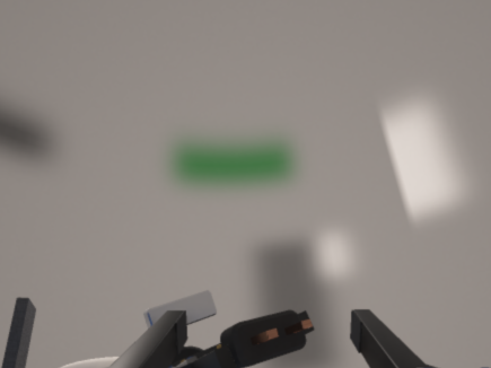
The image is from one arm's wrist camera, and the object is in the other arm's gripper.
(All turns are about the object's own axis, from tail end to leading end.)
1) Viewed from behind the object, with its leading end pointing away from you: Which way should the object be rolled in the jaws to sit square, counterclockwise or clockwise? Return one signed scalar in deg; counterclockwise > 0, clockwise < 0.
-7
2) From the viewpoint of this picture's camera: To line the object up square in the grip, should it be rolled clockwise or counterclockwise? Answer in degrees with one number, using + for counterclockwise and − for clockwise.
7
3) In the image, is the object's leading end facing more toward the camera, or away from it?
toward
